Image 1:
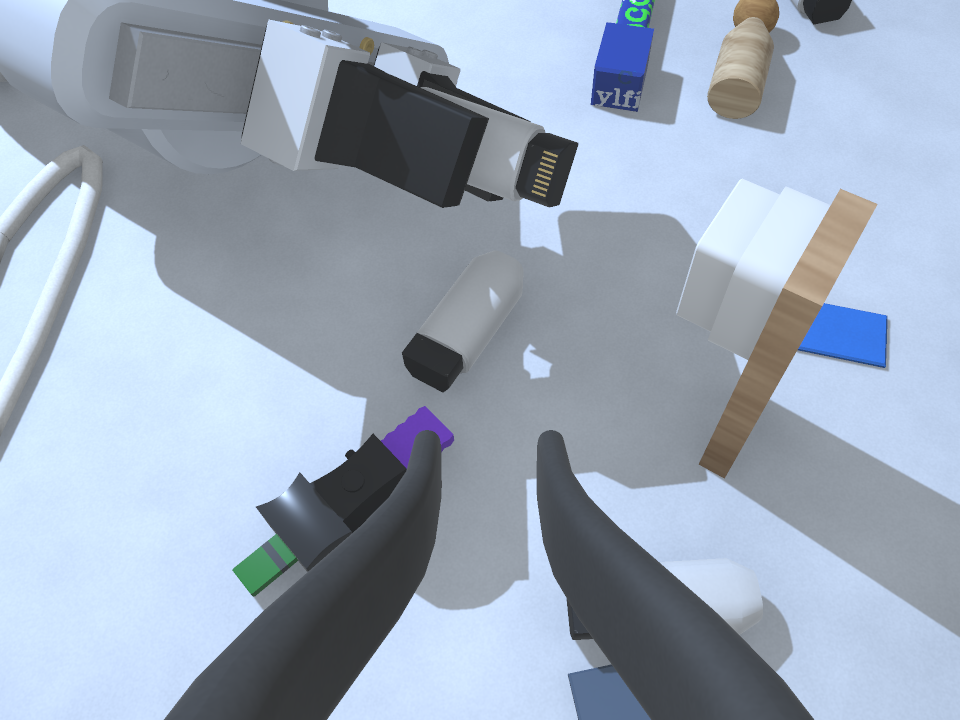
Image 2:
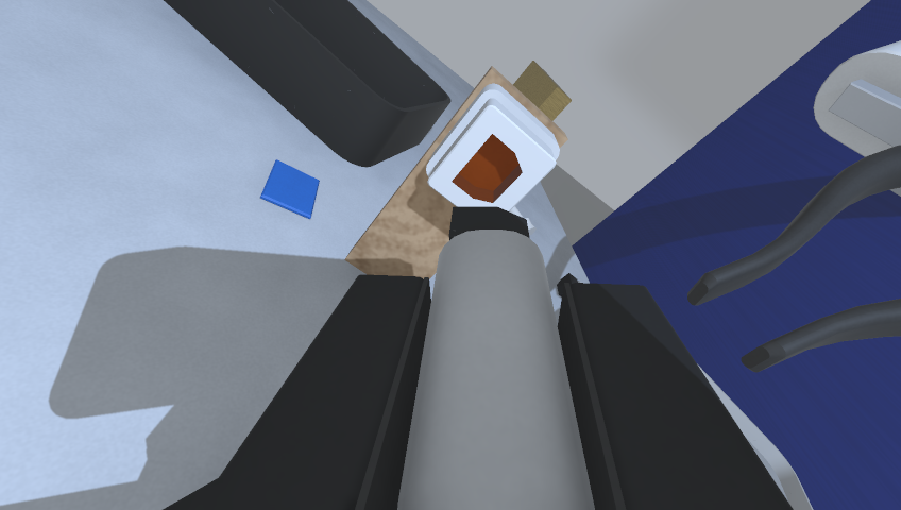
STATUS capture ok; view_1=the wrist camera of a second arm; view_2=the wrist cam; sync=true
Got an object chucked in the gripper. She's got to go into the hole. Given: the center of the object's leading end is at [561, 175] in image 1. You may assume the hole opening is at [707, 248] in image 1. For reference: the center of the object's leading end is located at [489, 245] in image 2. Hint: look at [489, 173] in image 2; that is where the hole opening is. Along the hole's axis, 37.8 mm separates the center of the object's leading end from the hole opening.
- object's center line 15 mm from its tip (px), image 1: [505, 155]
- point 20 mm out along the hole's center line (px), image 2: [486, 207]
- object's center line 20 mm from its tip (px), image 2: [490, 339]
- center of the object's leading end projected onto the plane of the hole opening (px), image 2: [493, 168]
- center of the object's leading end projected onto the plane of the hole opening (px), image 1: [708, 243]

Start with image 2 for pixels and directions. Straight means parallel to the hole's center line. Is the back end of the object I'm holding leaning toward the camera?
No.

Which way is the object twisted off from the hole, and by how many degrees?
Counterclockwise, 40°

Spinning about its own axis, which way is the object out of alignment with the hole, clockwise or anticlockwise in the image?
It's out anticlockwise.

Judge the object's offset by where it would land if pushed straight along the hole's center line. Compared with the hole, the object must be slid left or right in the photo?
Left

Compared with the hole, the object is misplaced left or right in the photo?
Right

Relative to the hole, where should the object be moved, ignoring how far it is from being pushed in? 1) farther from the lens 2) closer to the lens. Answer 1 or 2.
1

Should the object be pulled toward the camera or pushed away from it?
pushed
